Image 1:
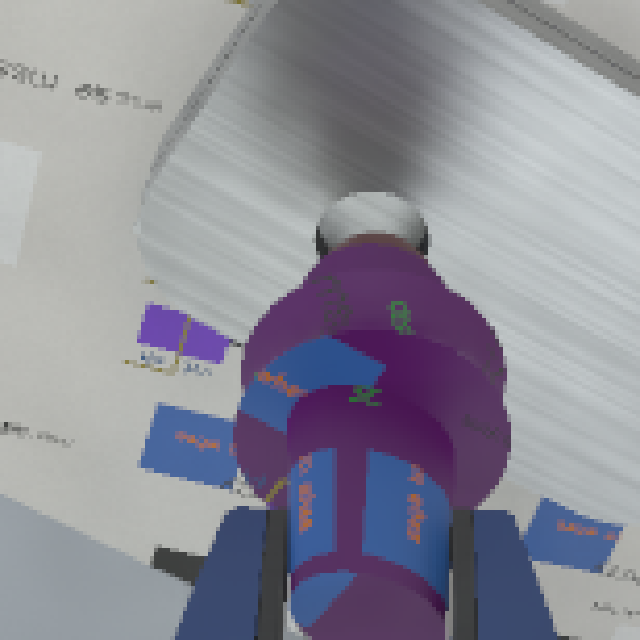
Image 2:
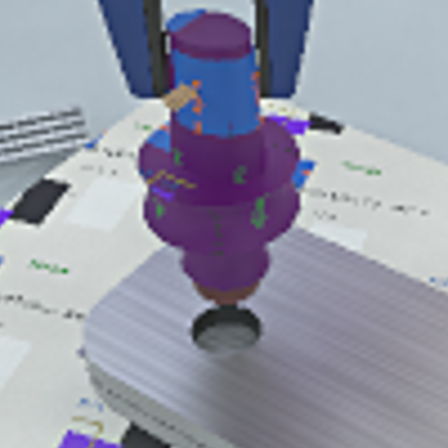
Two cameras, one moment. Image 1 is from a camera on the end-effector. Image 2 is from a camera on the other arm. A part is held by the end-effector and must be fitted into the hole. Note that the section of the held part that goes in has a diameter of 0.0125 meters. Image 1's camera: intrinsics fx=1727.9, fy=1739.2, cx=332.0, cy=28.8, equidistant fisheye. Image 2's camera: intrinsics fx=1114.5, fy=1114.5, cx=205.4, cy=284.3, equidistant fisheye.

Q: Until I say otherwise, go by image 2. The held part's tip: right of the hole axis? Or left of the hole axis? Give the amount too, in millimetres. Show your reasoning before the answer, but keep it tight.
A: Tip at [227, 283], hole at [226, 329]
Gap along the axis ≈ 9.8 mm
Pushed straight in, it lands at [229, 322]
Its miss has a component of 4.2 px right
Scale that way ≈ 5.46 px/mm
Offset = 4.2 / 5.46 = 0.8 mm
=> Right, 0.8 mm

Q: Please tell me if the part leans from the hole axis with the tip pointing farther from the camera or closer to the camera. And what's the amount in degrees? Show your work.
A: Tip at [227, 283]
50 mm back along its center line: [209, 38]
If it were straight, that would be at [209, 38]
The difference has a component of 0.0 px closer to the camera
At about 3.34 px/mm, that's 0.0 / 3.34 = 0.0 mm
Its back end leans asin(0.0 / 50) = 0° that way
=> 0°

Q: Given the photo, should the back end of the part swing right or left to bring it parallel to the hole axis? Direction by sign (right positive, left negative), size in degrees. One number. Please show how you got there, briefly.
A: Tip at [227, 283]
50 mm back along its center line: [209, 38]
If it were straight, that would be at [209, 38]
The difference has a component of 0.8 px right
At about 6.69 px/mm, that's 0.8 / 6.69 = 0.1 mm
Its back end leans asin(0.1 / 50) = 0° that way
=> 0
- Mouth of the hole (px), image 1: [372, 241]
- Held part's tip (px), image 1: [375, 275]
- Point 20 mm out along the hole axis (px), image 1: [369, 346]
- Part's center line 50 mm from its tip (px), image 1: [368, 606]
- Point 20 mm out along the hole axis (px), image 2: [220, 246]
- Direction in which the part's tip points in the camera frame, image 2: [0.06, 0.73, 0.68]
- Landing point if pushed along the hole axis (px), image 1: [376, 226]

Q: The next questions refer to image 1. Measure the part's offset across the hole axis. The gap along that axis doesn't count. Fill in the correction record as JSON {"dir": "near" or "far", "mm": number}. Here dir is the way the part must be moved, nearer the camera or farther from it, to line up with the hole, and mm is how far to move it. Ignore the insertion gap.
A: {"dir": "far", "mm": 2.0}

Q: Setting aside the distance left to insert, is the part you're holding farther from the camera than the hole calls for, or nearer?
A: Nearer
